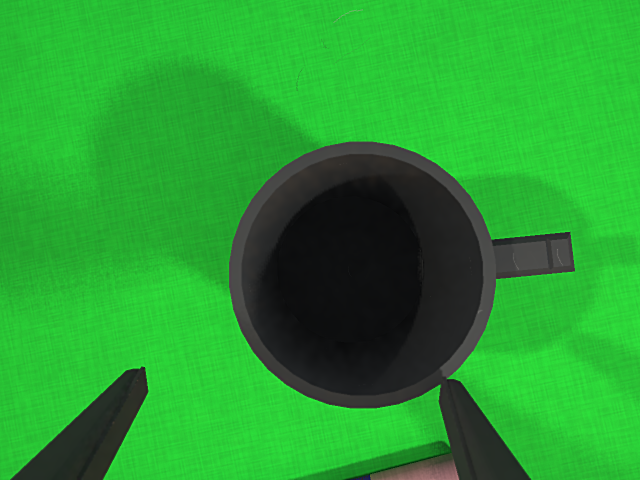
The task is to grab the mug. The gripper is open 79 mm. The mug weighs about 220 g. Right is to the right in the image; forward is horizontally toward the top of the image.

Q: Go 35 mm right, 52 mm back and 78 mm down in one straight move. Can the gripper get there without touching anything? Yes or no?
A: Yes
